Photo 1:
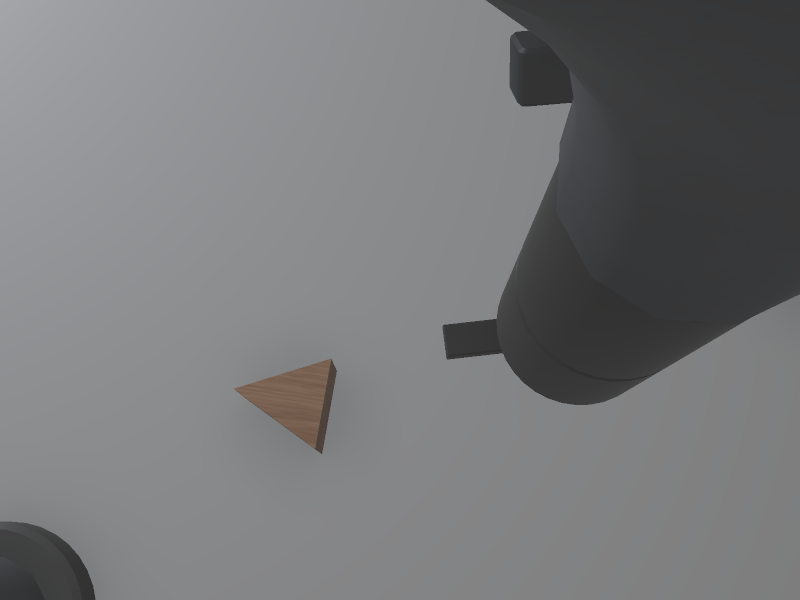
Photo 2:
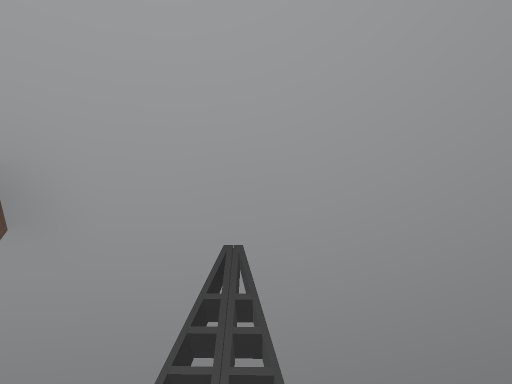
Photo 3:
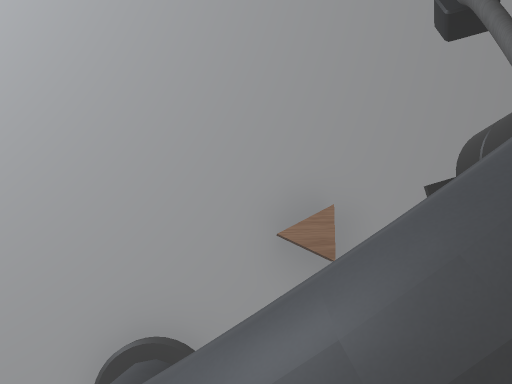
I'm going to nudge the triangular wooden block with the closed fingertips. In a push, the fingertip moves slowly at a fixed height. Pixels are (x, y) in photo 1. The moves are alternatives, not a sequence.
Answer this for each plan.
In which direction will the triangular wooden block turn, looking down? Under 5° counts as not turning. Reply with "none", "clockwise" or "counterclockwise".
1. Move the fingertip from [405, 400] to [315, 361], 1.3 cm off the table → counterclockwise
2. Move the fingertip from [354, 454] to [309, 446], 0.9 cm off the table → clockwise
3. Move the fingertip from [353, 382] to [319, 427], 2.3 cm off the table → clockwise
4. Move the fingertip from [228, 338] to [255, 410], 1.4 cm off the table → counterclockwise
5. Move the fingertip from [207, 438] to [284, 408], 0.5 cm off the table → clockwise
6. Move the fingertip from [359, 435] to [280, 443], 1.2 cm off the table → clockwise
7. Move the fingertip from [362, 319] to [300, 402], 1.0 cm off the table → clockwise
